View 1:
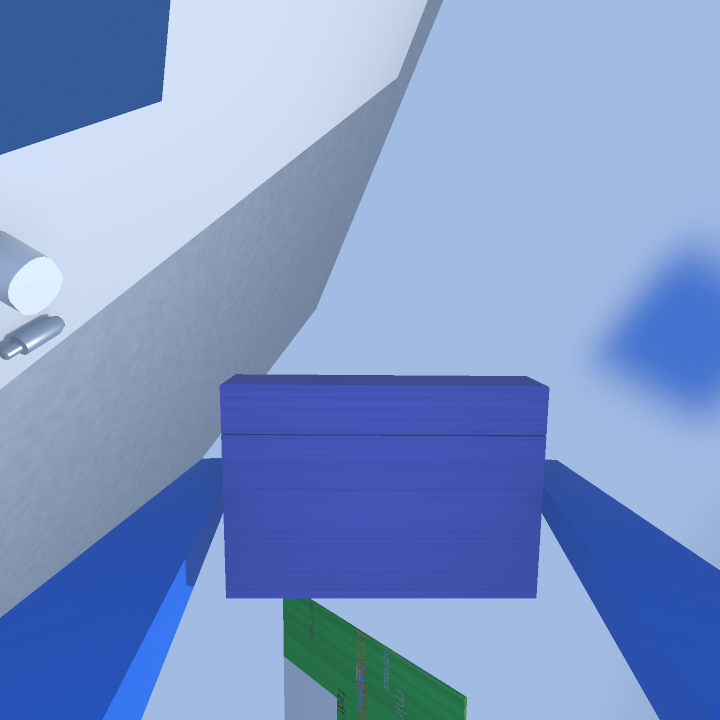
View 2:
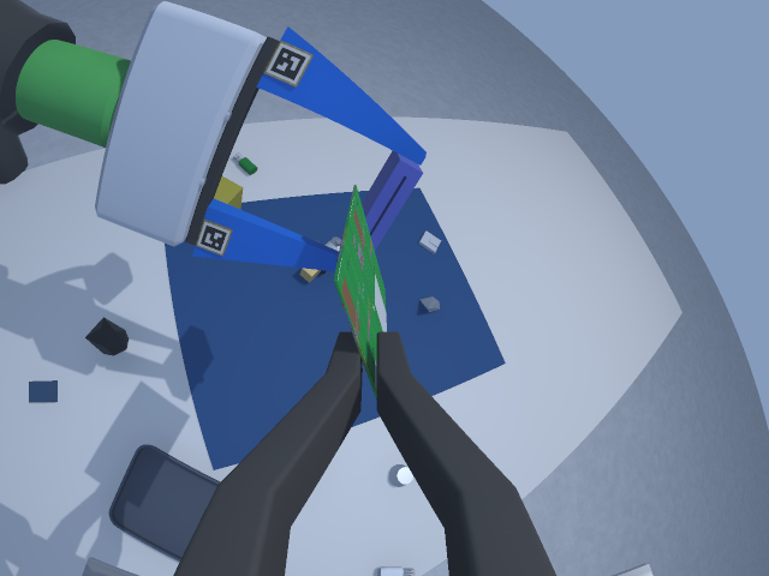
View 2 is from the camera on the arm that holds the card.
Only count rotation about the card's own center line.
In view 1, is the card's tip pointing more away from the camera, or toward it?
toward
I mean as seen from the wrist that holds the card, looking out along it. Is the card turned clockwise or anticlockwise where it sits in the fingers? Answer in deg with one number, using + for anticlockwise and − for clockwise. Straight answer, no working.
+14.0
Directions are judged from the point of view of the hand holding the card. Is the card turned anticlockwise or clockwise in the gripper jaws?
anticlockwise
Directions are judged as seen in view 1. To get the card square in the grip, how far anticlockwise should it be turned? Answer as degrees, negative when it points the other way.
+14.0
